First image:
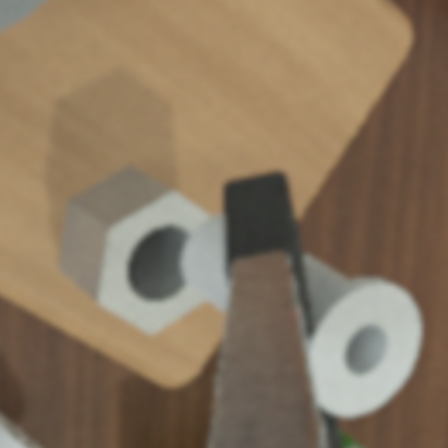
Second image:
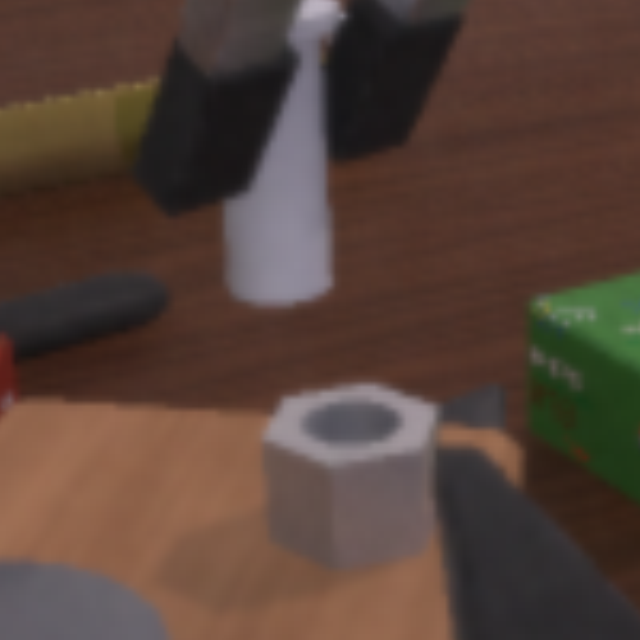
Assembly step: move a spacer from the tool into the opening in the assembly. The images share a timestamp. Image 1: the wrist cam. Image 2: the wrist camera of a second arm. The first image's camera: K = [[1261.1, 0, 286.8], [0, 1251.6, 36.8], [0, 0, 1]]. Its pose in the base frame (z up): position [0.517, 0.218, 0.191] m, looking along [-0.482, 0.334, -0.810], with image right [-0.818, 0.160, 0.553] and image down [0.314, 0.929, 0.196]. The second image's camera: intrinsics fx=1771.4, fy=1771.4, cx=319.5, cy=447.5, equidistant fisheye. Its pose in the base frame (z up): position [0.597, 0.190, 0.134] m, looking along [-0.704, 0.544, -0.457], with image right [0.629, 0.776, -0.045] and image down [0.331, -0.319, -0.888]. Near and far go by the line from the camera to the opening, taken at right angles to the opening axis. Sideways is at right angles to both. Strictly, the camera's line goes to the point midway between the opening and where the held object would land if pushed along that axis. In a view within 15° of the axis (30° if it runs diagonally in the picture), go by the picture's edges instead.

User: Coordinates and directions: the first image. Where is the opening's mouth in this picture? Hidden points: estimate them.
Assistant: (162, 263)
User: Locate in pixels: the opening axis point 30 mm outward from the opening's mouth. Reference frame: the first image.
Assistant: (279, 347)
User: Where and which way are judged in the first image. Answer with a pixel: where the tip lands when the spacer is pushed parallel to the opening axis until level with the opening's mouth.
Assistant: (146, 206)
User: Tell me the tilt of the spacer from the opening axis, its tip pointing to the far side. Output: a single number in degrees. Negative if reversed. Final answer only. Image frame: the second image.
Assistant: 0
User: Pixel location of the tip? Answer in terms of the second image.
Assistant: (280, 284)
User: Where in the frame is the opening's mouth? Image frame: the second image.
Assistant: (351, 422)
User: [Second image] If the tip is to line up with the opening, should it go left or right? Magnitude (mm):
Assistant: Right, 7 mm
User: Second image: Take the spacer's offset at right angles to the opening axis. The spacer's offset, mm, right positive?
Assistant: -7 mm
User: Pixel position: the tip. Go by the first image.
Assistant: (220, 254)
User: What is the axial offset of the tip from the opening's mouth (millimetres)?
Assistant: 20 mm
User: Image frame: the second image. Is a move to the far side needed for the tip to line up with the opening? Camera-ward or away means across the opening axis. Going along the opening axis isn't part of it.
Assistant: Yes
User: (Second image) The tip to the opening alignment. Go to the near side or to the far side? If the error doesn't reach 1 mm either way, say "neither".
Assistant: Far side
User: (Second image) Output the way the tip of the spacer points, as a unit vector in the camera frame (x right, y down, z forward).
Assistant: [0.04, 0.89, 0.46]
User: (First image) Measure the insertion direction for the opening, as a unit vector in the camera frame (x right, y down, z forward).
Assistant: [-0.55, -0.20, 0.81]
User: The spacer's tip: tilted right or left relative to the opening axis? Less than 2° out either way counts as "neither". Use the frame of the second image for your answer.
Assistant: neither
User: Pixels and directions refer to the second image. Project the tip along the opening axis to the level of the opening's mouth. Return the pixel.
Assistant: (289, 450)
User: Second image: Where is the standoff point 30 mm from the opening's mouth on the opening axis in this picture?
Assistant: (341, 174)
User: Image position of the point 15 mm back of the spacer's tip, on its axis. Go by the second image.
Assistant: (272, 151)
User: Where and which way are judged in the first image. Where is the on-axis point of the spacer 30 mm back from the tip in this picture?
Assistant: (363, 348)
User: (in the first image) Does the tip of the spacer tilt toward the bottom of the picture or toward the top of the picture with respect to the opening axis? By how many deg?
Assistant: 0°
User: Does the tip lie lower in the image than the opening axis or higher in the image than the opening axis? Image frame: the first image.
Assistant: Higher
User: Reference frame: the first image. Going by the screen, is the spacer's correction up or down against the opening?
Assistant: The correction is down on the screen.
